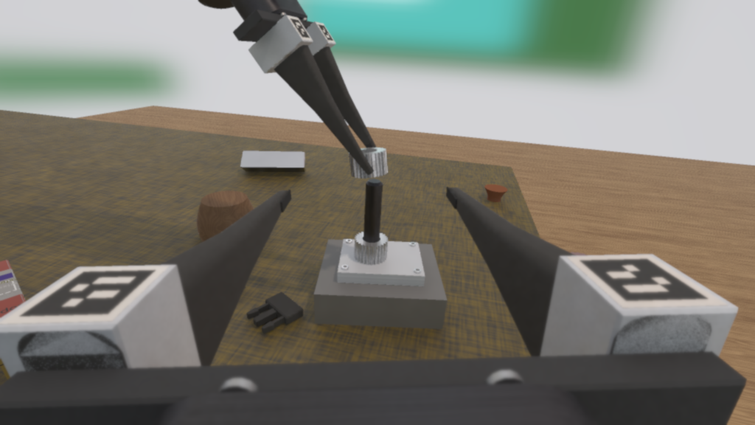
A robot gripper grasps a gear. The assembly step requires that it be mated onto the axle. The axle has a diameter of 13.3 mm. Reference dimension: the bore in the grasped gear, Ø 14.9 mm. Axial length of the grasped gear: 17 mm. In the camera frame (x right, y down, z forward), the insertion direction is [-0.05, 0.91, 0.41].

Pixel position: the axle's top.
(374, 180)

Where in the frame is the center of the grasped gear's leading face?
(369, 173)

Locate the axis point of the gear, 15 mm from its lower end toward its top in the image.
(367, 153)

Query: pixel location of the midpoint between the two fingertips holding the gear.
(375, 167)

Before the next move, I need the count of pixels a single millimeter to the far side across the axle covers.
0.4

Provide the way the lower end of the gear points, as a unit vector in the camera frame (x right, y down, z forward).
[0.09, 0.94, 0.34]

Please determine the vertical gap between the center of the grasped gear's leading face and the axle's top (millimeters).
6.7 mm

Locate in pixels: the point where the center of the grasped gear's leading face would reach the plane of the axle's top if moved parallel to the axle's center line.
(369, 181)

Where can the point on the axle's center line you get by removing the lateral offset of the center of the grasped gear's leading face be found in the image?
(374, 172)

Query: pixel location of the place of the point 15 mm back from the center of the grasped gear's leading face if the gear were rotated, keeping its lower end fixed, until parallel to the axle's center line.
(370, 154)

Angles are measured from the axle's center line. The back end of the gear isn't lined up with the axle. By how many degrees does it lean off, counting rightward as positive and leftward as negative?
-8°

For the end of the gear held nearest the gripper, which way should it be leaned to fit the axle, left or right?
right

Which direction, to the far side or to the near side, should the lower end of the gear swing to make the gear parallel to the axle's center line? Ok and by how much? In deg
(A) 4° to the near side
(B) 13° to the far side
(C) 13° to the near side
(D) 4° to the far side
D

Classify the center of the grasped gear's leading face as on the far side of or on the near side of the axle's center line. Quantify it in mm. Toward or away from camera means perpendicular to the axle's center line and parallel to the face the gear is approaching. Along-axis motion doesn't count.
Hard to tell from this view: somewhere between 11.0 mm to the near side and 0.0 mm. A closer look or another angle would help.

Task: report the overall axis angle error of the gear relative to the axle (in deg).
9°
